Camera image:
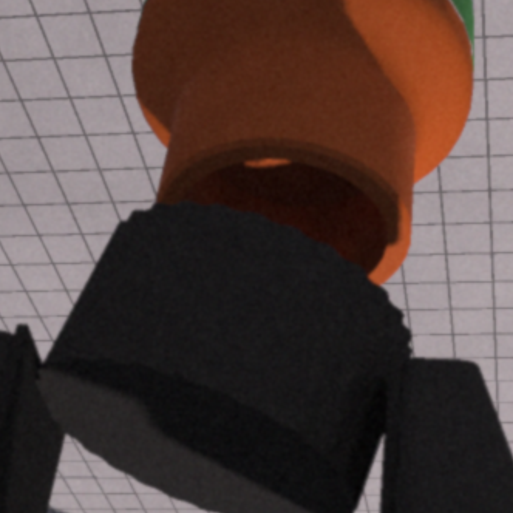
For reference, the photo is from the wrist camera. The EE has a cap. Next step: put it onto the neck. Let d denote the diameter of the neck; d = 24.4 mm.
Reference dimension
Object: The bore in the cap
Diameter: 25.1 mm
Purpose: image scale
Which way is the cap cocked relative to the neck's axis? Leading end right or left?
Right
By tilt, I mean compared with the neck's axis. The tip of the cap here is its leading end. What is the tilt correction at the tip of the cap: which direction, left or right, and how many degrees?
Left, 14°
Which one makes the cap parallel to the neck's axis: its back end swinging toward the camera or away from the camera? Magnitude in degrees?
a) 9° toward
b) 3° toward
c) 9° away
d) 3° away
a
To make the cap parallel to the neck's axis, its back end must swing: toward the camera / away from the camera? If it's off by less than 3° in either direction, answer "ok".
Toward
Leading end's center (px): (260, 302)
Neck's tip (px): (282, 233)
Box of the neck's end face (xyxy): [158, 145, 405, 308]
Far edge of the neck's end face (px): (271, 306)
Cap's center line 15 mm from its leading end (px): (195, 449)
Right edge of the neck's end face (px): (404, 251)
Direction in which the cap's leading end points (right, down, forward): [0.32, -0.80, 0.50]
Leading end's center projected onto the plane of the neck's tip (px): (270, 233)
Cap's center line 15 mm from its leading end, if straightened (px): (239, 448)
